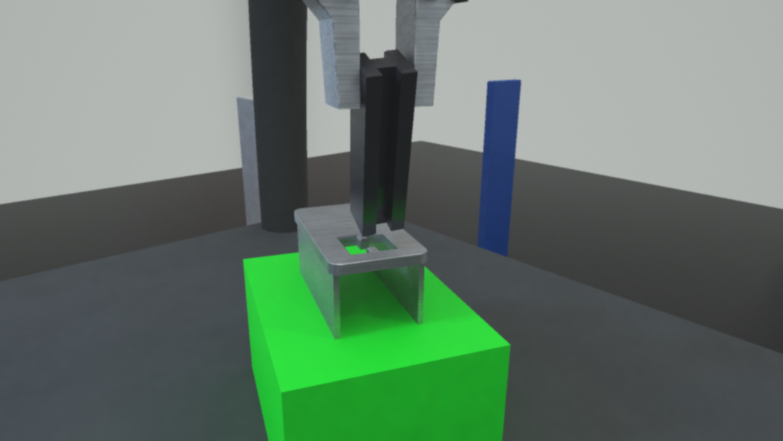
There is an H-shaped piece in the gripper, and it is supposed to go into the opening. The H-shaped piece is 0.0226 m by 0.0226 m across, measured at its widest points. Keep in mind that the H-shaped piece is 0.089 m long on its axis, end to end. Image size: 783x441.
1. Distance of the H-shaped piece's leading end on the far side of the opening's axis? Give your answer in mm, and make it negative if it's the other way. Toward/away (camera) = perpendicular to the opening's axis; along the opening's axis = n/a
0.1
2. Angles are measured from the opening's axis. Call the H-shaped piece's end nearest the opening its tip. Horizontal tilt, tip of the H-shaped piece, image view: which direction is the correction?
Right
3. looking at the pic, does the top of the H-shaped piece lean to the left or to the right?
right
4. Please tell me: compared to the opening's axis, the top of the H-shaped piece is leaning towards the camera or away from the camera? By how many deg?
22° towards
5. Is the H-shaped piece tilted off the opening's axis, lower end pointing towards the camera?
no
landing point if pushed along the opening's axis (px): [376, 242]
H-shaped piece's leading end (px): [376, 220]
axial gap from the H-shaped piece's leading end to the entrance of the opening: 12.2 mm
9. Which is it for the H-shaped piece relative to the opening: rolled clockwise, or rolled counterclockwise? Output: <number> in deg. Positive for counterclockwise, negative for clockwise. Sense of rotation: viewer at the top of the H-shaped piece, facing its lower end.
0
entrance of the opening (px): [367, 242]
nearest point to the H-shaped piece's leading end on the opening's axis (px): [367, 221]
